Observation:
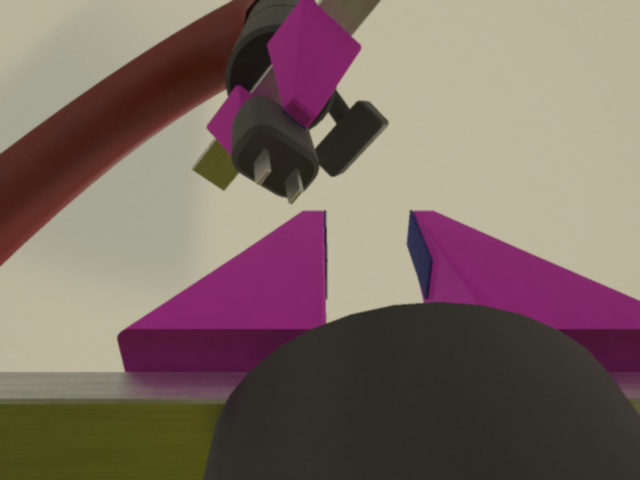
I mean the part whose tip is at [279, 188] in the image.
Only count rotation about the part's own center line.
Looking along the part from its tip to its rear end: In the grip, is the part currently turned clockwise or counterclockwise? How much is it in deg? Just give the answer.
counterclockwise, 2°

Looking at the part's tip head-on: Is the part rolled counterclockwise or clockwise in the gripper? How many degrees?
counterclockwise, 2°

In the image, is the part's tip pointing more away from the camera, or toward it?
toward

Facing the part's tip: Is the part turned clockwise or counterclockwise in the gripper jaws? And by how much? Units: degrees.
counterclockwise, 2°
